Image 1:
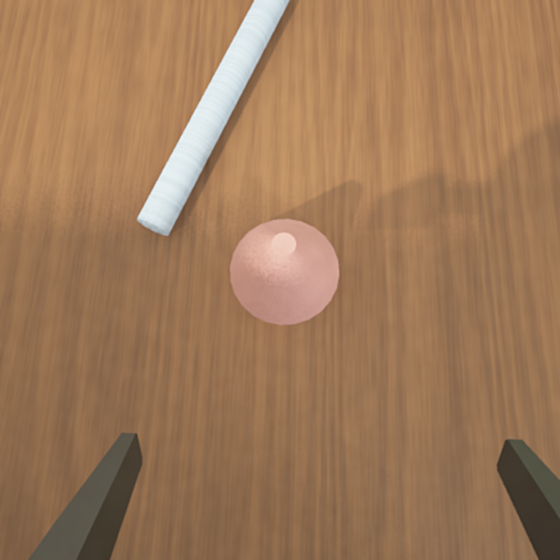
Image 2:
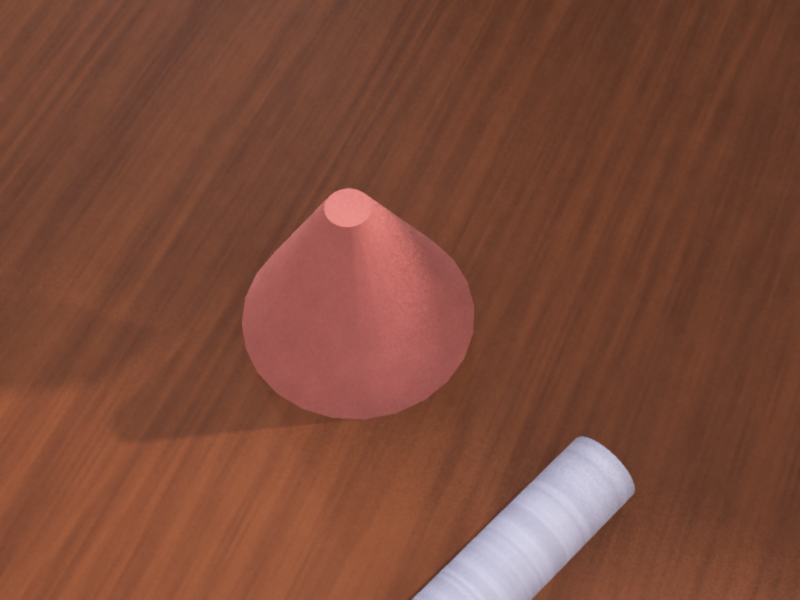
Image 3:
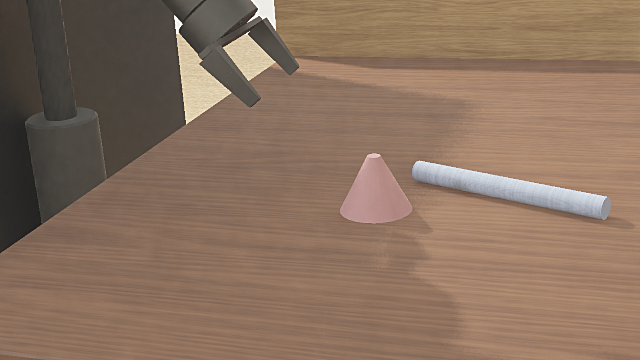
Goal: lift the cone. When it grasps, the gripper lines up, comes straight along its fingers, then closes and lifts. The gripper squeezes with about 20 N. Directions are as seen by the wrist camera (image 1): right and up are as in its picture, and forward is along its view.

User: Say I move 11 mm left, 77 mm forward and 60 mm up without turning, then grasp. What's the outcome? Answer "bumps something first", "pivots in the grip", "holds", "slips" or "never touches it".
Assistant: never touches it

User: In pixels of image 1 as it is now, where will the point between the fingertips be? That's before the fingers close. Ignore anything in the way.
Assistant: [282, 262]

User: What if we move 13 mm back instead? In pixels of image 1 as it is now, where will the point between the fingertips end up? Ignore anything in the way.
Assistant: [323, 469]

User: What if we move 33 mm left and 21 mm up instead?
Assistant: [209, 381]

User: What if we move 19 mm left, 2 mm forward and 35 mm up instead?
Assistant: [257, 332]

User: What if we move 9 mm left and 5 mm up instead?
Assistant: [289, 434]

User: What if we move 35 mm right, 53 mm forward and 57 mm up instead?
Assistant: [388, 267]

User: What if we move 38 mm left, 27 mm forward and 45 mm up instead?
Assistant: [208, 296]

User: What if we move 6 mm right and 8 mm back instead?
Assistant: [342, 461]

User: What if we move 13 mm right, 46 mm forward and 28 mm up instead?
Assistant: [340, 335]
